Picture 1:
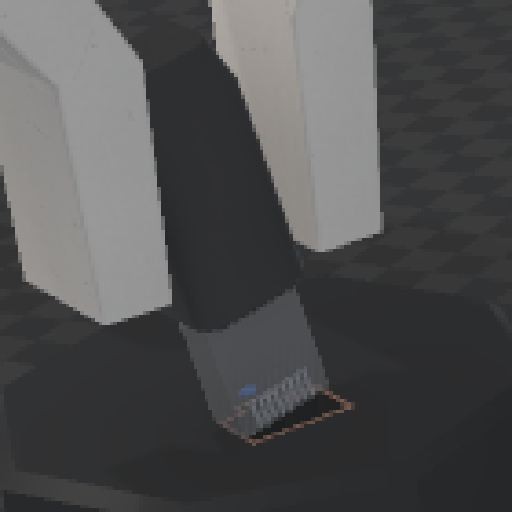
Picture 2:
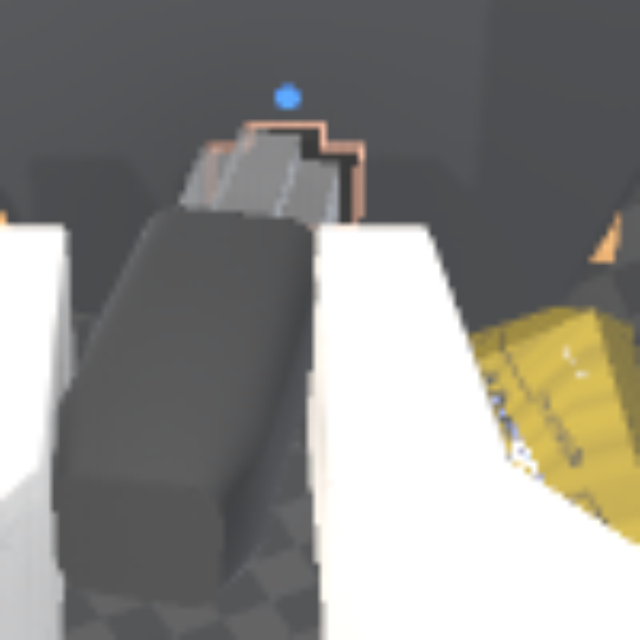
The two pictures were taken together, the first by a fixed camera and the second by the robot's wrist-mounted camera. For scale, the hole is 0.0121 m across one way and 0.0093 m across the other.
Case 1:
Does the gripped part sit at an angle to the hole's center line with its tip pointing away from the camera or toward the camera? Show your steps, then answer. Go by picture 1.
If it were straight, the gripped part would be seen about 67° from end-on
It's seen about 61° from end-on
Its back end leans 67 - 61 = 6° toward the camera, so its tip points away from the camera
Answer: away

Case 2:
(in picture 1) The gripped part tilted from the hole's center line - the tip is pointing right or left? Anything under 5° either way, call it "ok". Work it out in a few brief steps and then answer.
Tip at (272, 405)
30 mm back along its center line: (191, 177)
If it were straight, that would be at (243, 153)
The difference has a component of 54.0 px left
At about 9.26 px/mm, that's 54.0 / 9.26 = 5.8 mm
Its back end leans asin(5.8 / 30) = 11° that way, so its tip points right
Answer: right

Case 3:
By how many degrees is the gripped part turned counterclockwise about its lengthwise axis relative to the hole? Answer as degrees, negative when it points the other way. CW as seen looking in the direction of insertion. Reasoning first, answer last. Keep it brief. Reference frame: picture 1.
Across its tip, its midline runs from (230, 432) to (315, 379)
Matched to the hole, that would run from (230, 432) to (315, 379)
So it's rolled about 0°
Answer: 0
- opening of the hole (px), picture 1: (285, 414)
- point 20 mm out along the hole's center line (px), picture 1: (266, 248)
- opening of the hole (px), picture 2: (284, 186)
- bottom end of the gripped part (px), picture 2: (271, 189)
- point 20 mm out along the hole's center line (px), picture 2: (296, 316)
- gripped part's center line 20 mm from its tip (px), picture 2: (222, 318)
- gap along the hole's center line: 1.4 mm
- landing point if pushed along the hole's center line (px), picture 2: (270, 181)
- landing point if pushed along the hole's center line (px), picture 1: (274, 416)
